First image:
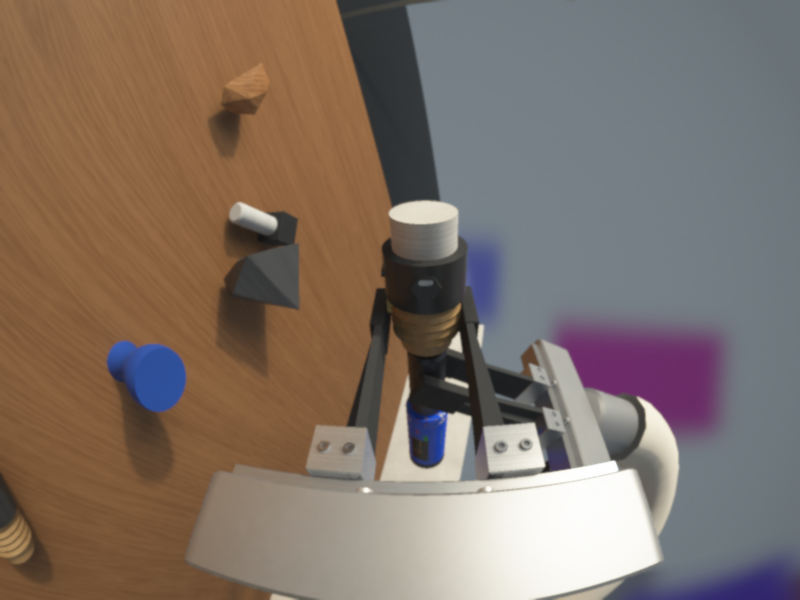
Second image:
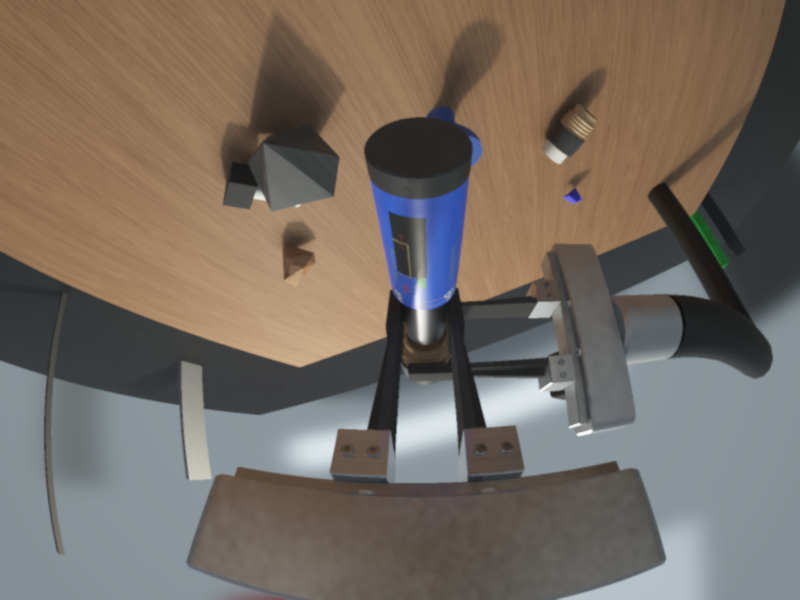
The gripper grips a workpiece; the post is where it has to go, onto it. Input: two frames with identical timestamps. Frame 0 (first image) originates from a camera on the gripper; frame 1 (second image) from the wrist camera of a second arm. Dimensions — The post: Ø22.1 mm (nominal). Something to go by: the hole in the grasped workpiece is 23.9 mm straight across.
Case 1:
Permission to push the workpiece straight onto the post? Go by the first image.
Yes. It's lined up and straight, so push it straight on.
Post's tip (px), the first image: (426, 348)
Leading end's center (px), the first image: (426, 338)
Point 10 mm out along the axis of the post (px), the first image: (426, 334)
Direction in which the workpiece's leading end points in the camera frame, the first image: [0.06, 0.82, 0.57]
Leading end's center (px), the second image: (425, 332)
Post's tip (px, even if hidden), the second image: (425, 327)
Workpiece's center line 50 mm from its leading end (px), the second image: (426, 357)
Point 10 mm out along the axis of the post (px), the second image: (425, 333)
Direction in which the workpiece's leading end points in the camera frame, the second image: [-0.08, -0.47, -0.88]
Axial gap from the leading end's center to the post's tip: 7.3 mm
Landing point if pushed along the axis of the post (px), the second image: (425, 327)
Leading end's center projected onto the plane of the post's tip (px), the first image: (426, 348)
